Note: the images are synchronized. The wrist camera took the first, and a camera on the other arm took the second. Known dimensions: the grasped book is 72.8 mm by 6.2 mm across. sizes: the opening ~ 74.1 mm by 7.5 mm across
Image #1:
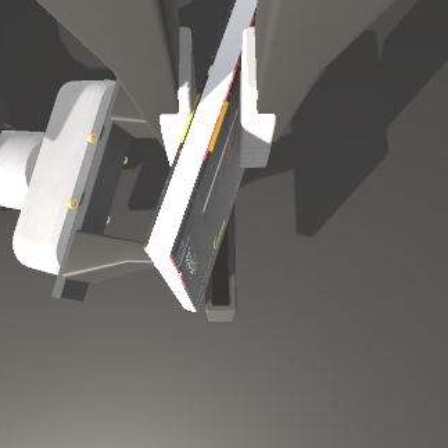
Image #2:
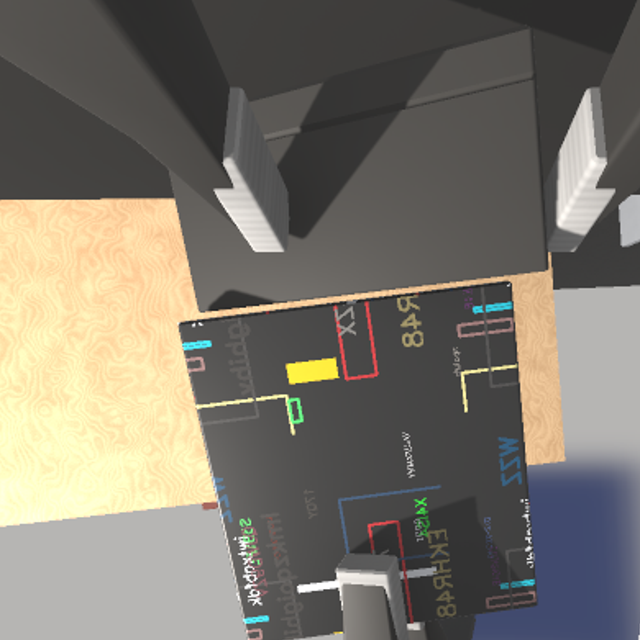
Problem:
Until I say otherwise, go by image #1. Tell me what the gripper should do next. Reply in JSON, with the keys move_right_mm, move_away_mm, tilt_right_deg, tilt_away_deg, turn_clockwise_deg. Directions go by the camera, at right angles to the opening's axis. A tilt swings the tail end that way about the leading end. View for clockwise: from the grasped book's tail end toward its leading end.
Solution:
{"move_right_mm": 0.2, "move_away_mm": 4.2, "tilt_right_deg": 0, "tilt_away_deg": 0, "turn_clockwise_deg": -18}
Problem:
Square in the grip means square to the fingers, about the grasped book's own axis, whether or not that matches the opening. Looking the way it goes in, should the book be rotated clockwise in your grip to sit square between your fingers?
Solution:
No
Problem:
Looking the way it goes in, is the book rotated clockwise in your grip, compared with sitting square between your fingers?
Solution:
Yes
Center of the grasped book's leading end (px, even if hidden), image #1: [219, 221]
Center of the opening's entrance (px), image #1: [220, 212]
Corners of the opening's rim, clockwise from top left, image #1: [210, 128], [228, 128], [230, 305], [211, 306]
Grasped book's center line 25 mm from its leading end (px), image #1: [219, 195]
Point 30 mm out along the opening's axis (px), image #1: [220, 179]
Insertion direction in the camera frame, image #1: [-0.01, 0.21, 0.98]
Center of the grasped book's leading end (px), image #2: [346, 301]
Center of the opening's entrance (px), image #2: [363, 292]
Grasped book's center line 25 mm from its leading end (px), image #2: [362, 409]
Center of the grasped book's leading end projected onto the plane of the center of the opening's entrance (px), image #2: [345, 294]
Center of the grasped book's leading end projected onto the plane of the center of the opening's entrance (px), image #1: [219, 222]
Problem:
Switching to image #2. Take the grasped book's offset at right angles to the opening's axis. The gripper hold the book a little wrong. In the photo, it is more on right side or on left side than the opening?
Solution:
Left side
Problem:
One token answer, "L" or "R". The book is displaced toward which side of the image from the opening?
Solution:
L
